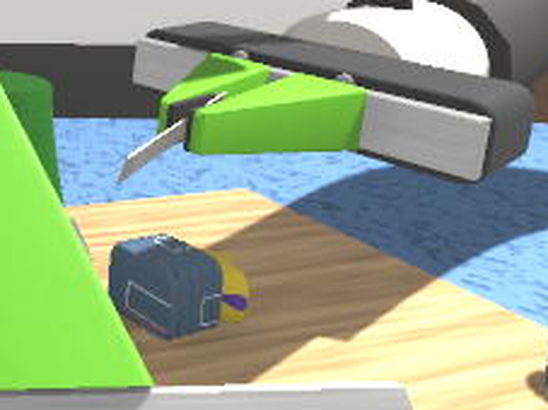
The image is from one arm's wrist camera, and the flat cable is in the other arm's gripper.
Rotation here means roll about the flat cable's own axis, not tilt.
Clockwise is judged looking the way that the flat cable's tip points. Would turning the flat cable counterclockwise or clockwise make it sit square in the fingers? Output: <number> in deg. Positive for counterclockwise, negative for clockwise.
-22
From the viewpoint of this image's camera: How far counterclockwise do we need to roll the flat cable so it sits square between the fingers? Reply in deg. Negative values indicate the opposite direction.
22
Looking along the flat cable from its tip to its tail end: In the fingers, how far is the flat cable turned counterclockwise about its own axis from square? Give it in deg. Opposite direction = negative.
-22
